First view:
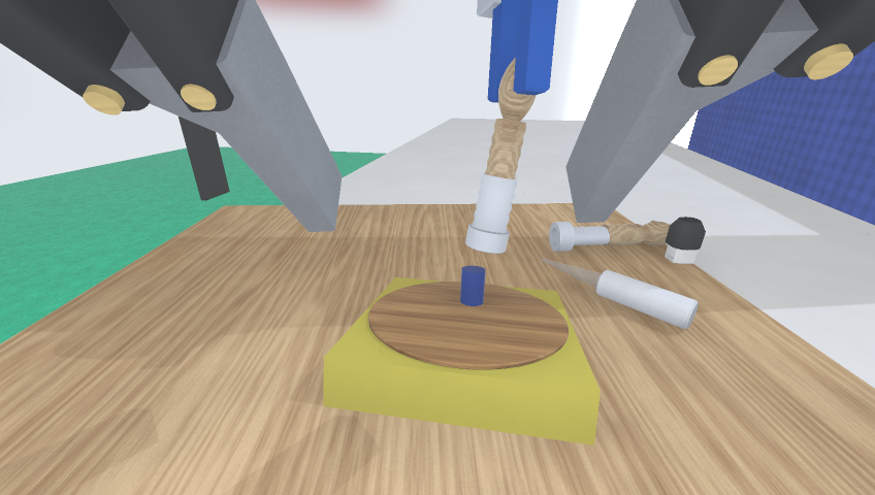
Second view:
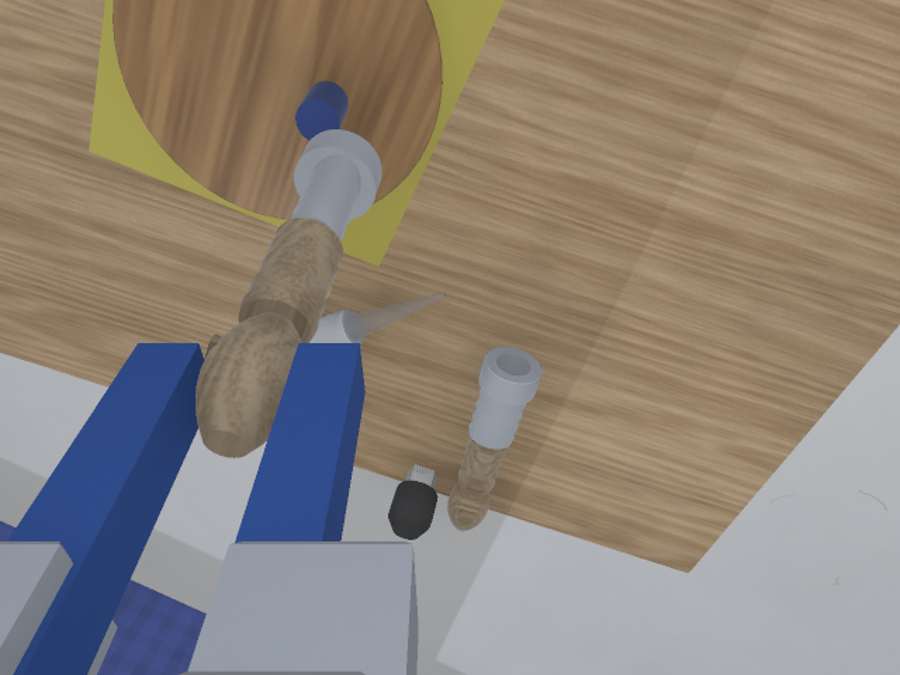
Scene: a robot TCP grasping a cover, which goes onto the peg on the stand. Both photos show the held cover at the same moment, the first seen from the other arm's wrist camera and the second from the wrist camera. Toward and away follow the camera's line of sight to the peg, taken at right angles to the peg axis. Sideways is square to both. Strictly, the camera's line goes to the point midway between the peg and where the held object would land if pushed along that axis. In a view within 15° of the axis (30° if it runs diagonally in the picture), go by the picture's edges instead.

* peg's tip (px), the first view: [473, 269]
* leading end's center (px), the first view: [485, 247]
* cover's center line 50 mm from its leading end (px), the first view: [506, 144]
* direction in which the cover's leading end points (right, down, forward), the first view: [-0.16, 0.95, 0.28]
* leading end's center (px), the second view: [342, 166]
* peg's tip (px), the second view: [317, 121]
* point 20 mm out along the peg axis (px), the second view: [302, 149]
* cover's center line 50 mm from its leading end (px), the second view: [290, 290]
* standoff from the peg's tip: 9.0 mm
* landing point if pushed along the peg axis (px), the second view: [347, 153]
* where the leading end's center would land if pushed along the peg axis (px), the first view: [484, 264]
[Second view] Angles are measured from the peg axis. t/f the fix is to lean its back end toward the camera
true
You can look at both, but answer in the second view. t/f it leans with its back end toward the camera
false
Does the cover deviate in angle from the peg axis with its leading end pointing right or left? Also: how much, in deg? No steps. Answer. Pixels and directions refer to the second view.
right, 1°
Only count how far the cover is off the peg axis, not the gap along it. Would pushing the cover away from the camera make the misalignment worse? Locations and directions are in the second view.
Yes
